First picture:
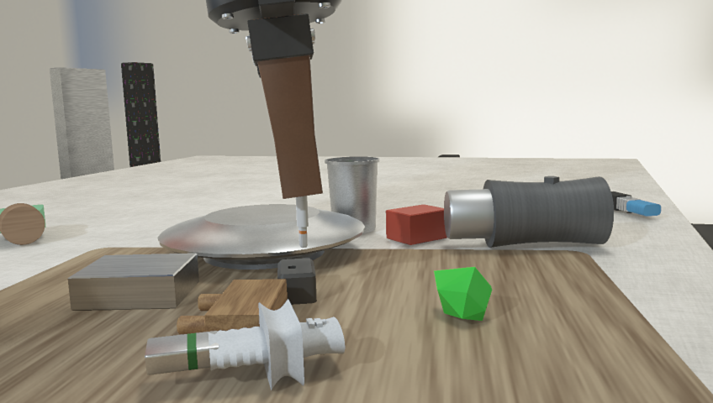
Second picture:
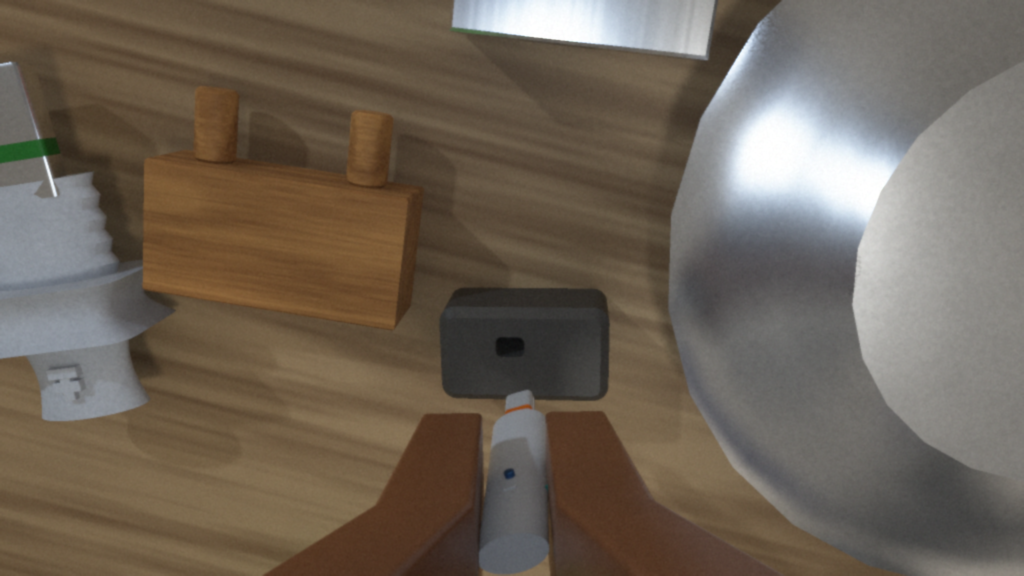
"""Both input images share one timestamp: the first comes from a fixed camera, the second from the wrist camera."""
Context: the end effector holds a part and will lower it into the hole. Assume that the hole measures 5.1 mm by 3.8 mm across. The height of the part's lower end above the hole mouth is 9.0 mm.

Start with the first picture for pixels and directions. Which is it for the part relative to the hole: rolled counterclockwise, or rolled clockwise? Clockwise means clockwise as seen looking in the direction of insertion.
Counterclockwise
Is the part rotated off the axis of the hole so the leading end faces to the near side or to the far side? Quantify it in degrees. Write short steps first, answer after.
If it were straight, the part would be seen about 77° from end-on
It's seen about 79° from end-on
Its rear end leans 79 - 77 = 2° to the far side, so its leading end points to the near side
=> 2° to the near side
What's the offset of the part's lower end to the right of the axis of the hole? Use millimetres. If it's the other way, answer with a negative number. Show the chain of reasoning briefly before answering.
Leading end at (303, 247), hole at (292, 267)
Gap along the axis ≈ 9.0 mm
Pushed straight in, it lands at (304, 265)
Its miss has a component of 12.3 px right
Scale that way ≈ 2.09 px/mm
Offset = 12.3 / 2.09 = 5.9 mm
=> 5.9
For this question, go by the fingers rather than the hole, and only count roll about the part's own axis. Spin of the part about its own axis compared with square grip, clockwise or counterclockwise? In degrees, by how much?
17° counterclockwise
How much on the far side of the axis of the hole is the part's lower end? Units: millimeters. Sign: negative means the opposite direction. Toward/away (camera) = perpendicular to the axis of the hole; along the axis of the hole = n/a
2.6
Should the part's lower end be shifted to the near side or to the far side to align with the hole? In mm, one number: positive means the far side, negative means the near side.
-2.6
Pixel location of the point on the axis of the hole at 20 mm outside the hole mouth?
(290, 226)
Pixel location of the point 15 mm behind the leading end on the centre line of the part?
(302, 216)
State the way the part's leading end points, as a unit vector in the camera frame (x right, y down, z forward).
[0.03, 0.99, 0.12]
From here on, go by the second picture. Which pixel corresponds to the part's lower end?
(520, 398)
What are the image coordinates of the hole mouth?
(509, 347)
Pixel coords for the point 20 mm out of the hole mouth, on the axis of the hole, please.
(499, 391)
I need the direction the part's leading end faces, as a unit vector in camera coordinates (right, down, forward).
[0.03, -0.27, 0.96]
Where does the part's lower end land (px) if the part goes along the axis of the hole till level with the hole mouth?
(524, 378)
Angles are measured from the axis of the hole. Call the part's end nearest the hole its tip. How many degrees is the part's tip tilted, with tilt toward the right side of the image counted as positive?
-3°
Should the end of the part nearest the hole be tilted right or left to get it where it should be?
right
